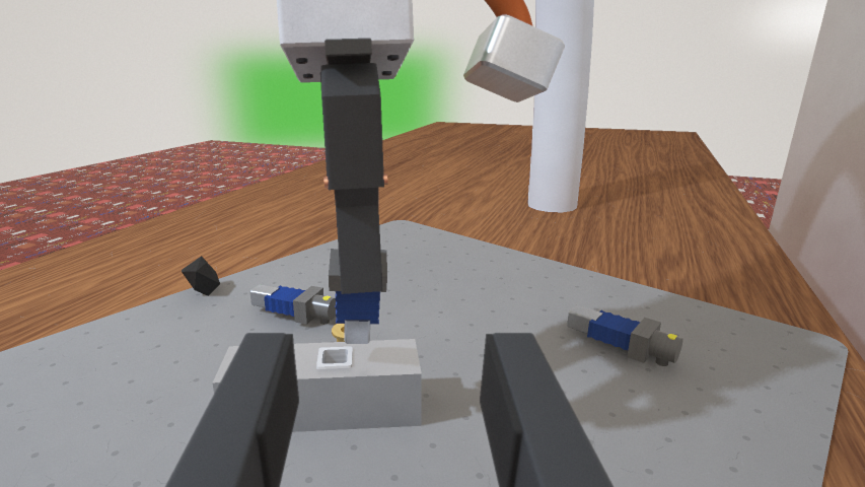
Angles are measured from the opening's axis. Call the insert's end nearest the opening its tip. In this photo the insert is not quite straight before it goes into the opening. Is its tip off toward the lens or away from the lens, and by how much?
Away from the lens, 21.9°
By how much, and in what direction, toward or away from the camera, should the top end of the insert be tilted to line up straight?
21.9° away from the camera
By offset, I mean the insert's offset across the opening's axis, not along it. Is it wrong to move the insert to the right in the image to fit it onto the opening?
Yes
